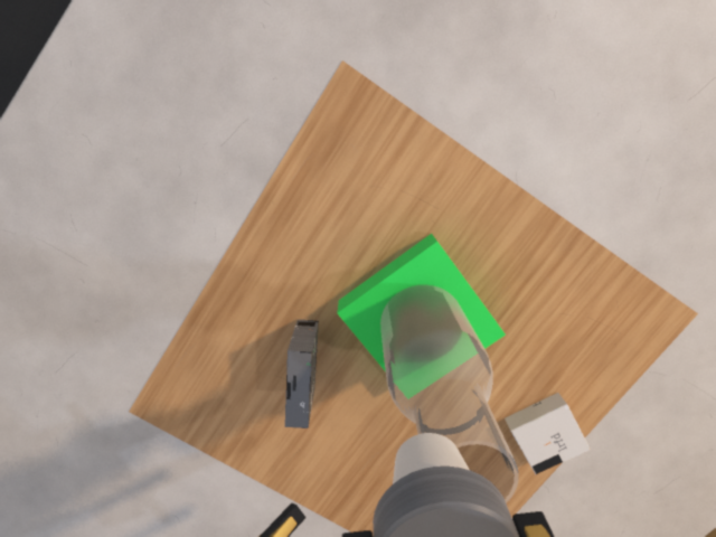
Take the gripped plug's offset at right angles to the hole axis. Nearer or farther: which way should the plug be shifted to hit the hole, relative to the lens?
Farther
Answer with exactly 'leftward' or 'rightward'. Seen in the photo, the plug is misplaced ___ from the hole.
leftward
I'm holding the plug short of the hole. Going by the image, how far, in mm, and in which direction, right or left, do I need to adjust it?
14.2 mm, right
